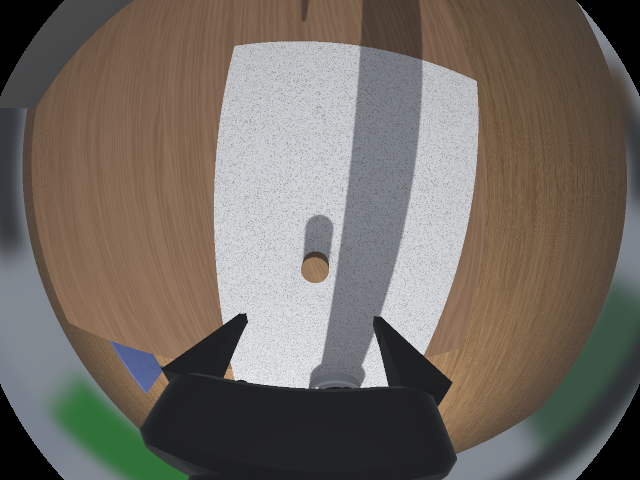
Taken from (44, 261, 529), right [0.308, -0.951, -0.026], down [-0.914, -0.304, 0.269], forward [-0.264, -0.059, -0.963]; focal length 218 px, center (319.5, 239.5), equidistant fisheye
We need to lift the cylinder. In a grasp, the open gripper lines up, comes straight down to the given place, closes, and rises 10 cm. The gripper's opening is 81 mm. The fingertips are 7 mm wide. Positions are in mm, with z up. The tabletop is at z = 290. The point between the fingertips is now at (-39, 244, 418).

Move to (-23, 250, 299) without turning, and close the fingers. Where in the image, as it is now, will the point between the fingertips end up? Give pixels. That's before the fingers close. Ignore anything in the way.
(315, 242)

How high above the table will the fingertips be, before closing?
9 mm

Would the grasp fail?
Yes

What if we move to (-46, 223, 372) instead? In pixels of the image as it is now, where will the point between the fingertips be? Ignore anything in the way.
(334, 301)

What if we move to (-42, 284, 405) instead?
(253, 295)

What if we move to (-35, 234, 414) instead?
(326, 316)

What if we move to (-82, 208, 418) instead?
(339, 373)

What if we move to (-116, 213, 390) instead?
(319, 371)

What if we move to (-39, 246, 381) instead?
(310, 292)

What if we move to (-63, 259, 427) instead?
(275, 350)

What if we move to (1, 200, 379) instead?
(384, 262)
